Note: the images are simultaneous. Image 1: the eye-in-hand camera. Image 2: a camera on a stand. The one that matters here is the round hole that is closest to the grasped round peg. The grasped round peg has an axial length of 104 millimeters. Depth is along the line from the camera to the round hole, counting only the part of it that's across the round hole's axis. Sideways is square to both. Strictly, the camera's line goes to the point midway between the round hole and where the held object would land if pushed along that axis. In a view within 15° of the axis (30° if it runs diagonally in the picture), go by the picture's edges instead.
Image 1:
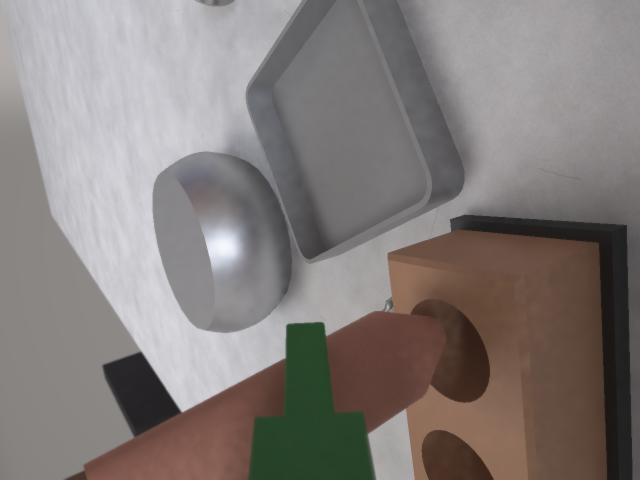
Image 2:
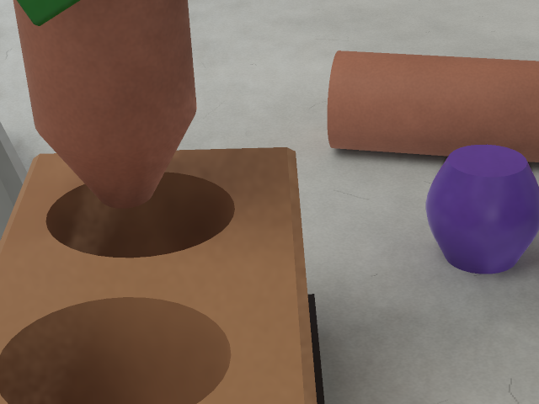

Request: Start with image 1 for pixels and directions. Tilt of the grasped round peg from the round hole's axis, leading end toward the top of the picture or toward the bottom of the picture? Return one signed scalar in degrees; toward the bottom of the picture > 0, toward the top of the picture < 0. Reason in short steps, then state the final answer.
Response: Leading end at (434, 331)
50 mm back along its center line: (307, 407)
If it were straight, that would be at (305, 391)
The difference has a component of 15.1 px toward the bottom of the picture
At about 3.77 px/mm, that's 15.1 / 3.77 = 4.0 mm
Its rear end leans asin(4.0 / 50) = 5° that way, so its leading end points toward the top of the picture
Answer: -5
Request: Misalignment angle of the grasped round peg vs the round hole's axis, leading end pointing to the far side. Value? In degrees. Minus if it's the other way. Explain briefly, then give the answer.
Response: If it were straight, the grasped round peg would be seen about 50° from end-on
It's seen about 55° from end-on
Its rear end leans 55 - 50 = 5° to the far side, so its leading end points to the near side
Answer: -5
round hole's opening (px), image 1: (445, 350)
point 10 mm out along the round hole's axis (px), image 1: (422, 361)
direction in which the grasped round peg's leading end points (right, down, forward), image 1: [0.81, -0.33, 0.48]
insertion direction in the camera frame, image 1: [0.82, -0.23, 0.52]
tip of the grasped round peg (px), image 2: (126, 193)
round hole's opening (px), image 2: (141, 211)
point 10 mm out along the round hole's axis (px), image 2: (137, 162)
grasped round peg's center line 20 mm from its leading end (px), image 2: (114, 100)
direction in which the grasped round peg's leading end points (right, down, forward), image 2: [0.04, 0.84, 0.54]
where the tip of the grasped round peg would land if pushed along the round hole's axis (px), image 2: (126, 197)
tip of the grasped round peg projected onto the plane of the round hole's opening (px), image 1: (435, 330)
